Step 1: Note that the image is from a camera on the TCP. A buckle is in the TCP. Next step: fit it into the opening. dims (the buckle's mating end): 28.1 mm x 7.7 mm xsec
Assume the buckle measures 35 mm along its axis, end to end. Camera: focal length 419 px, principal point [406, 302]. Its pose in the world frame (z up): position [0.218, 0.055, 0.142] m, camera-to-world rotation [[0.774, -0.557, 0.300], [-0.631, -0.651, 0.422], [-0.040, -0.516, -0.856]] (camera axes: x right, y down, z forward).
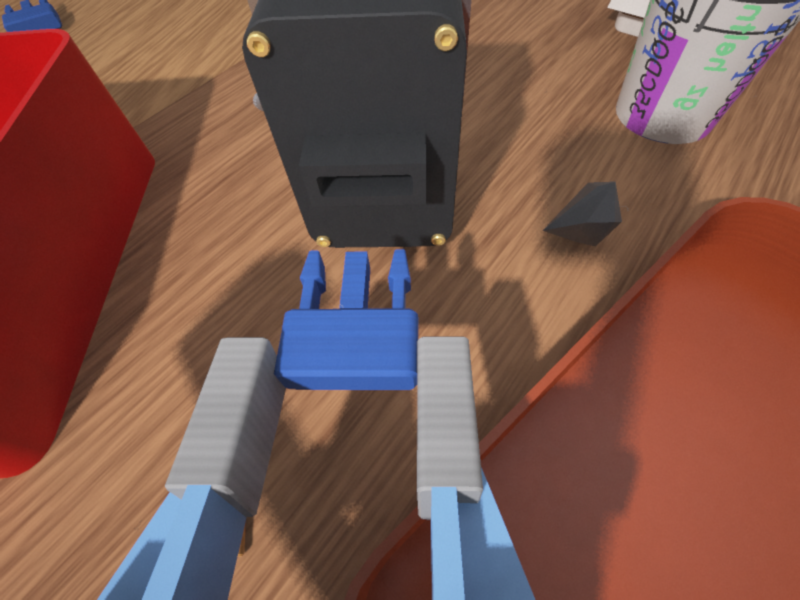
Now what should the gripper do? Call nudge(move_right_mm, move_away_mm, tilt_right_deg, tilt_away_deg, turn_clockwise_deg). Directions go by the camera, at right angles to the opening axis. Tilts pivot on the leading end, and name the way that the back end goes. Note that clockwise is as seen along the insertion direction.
nudge(0.1, 0.0, 0, 0, 0)
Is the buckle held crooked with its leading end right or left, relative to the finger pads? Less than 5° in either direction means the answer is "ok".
ok
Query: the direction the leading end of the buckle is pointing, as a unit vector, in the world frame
[0.64, 0.76, 0.00]
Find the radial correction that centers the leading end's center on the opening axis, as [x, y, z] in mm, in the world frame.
[0.1, 0.0, 0.0]
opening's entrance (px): [365, 186]
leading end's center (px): [358, 259]
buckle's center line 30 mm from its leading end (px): [348, 363]
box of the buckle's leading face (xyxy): [308, 249, 406, 268]
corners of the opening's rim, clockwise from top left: [315, 176], [412, 174], [413, 195], [321, 197]
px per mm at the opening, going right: 3.3
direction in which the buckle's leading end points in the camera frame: [0.02, -0.86, 0.51]
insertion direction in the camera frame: [0.01, -0.86, 0.52]
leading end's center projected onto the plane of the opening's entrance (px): [365, 186]
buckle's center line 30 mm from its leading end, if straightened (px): [349, 363]
